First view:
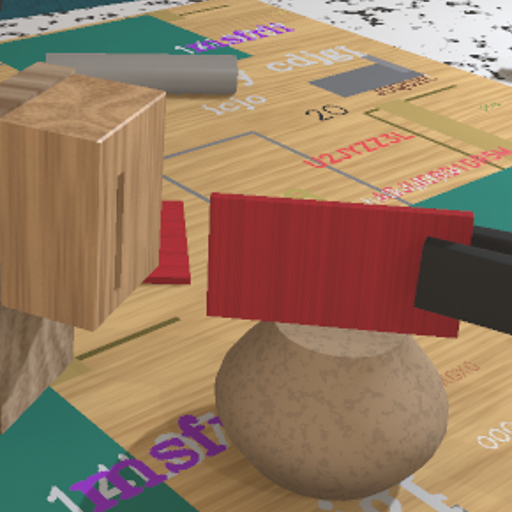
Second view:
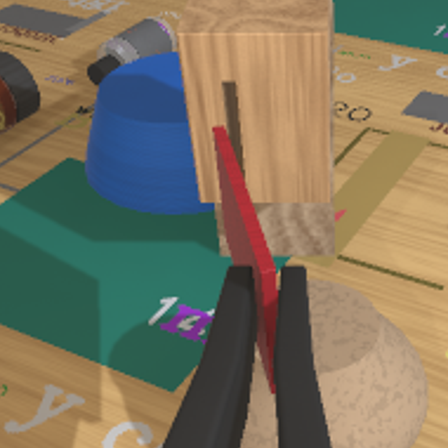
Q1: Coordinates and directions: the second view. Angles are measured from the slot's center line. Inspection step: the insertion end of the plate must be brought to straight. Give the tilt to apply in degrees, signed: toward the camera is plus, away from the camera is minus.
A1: 6.0°

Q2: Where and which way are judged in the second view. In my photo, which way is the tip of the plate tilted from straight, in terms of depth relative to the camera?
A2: Away from the camera

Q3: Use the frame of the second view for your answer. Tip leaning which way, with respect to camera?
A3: Away from the camera.

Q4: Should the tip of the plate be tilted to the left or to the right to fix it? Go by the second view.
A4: The tip should be tilted to the right.
